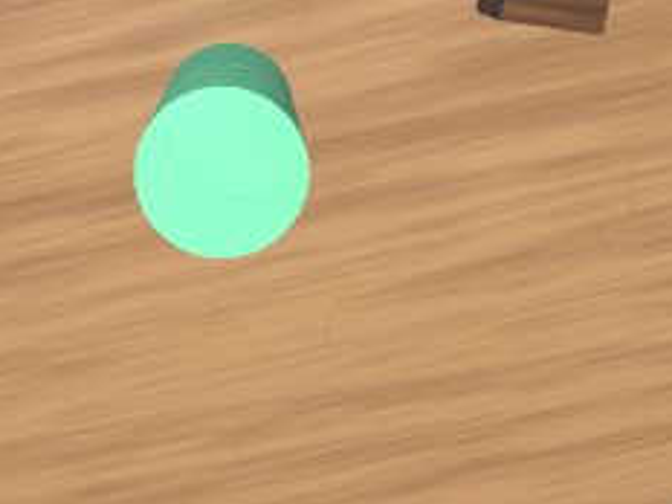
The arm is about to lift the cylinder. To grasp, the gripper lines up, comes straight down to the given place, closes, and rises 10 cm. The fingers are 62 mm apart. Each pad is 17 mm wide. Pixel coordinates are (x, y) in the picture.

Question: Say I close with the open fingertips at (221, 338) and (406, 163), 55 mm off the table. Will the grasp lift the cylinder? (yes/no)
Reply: no
